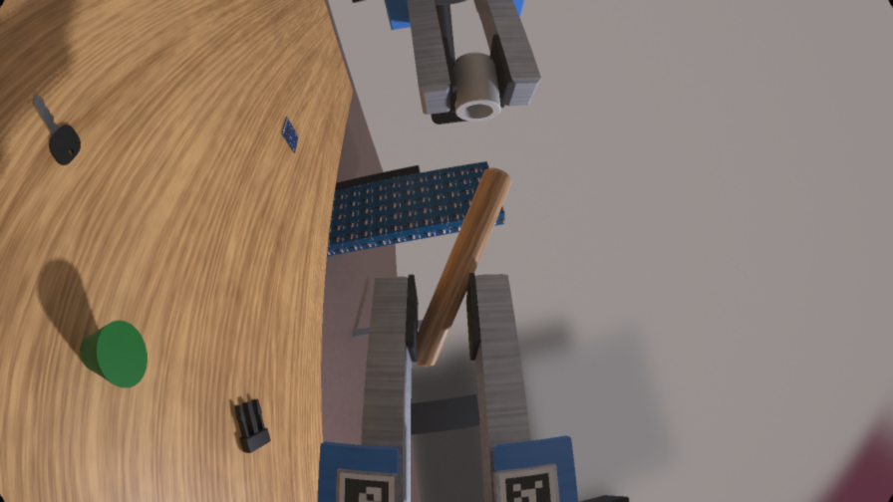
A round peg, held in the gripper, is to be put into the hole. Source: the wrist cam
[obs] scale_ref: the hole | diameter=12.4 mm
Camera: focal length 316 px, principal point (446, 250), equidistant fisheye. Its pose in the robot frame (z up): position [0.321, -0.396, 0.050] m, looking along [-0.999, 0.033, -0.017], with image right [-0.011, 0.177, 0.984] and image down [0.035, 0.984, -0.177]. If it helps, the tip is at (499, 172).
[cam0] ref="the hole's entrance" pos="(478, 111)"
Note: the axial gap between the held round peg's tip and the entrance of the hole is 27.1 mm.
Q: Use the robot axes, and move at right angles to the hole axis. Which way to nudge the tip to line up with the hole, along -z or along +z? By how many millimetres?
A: -z, 6.6 mm

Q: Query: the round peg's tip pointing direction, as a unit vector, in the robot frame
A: [0.01, -0.84, 0.54]

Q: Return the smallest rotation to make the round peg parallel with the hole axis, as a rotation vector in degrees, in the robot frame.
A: [24, -4, -6]

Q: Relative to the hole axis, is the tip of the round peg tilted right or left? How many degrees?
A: right, 25.2 degrees

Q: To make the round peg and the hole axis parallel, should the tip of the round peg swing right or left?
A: left

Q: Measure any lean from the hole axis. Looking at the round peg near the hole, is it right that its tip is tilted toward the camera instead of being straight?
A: Yes

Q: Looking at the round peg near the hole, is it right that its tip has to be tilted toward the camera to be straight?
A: No

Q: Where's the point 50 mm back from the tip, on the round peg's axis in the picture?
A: (450, 291)

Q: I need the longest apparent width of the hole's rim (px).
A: 30 px

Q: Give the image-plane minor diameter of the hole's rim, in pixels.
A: 14 px

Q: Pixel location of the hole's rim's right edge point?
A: (493, 110)

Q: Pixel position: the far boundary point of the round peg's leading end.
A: (500, 174)

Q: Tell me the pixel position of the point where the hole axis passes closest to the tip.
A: (482, 172)

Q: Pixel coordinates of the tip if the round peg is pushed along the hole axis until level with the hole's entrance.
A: (494, 111)
